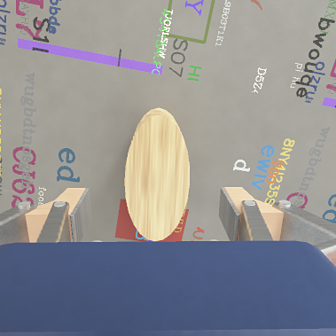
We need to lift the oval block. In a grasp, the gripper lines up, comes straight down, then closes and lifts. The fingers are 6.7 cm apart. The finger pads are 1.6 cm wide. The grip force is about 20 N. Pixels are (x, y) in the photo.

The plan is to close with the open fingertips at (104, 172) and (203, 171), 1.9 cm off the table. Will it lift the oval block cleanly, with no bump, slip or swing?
Yes.
